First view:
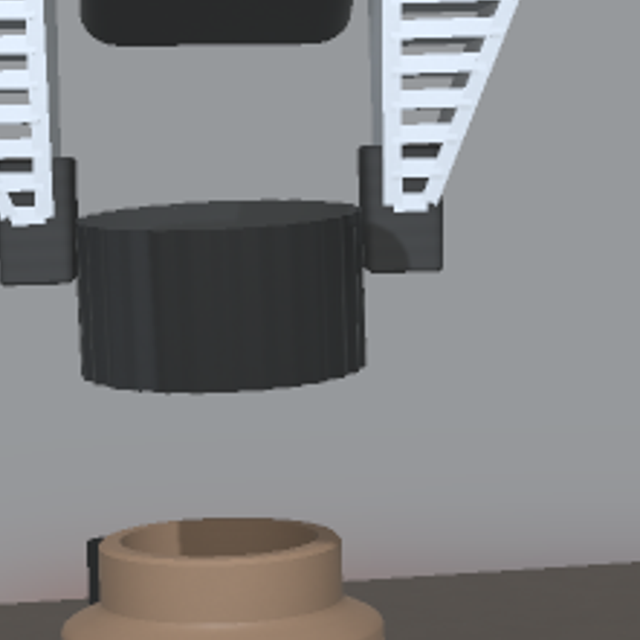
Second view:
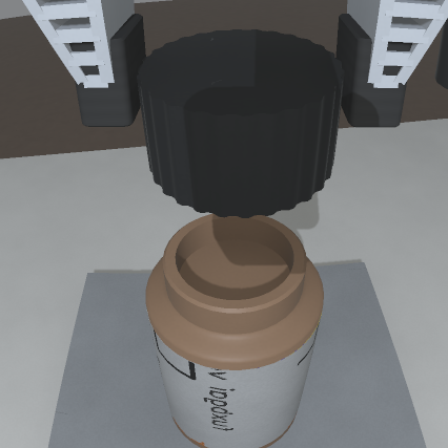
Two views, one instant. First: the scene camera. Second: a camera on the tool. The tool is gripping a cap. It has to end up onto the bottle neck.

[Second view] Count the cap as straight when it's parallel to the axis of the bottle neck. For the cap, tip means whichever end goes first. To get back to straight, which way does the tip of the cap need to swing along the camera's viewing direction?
Toward the camera
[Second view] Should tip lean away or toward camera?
toward
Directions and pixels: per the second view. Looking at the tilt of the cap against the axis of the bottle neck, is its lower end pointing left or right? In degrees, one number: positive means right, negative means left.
0
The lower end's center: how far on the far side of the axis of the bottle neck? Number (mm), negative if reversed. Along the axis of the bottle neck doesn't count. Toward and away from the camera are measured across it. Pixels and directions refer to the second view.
8.4
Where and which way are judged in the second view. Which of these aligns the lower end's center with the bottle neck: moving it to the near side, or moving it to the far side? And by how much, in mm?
Near side, 8.4 mm
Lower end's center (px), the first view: (223, 368)
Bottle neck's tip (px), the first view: (219, 537)
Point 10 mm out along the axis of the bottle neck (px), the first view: (217, 470)
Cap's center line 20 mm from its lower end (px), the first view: (218, 235)
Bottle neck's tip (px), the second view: (234, 254)
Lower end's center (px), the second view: (241, 155)
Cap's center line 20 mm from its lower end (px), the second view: (240, 77)
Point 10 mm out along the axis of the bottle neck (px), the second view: (234, 224)
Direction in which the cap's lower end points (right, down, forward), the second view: [0.04, 0.84, 0.54]
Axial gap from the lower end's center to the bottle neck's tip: 24.1 mm
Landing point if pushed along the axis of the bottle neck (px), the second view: (240, 232)
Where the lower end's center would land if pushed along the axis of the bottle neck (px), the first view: (228, 527)
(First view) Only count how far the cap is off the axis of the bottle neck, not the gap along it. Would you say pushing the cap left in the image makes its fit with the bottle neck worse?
No
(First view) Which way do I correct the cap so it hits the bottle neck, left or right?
left
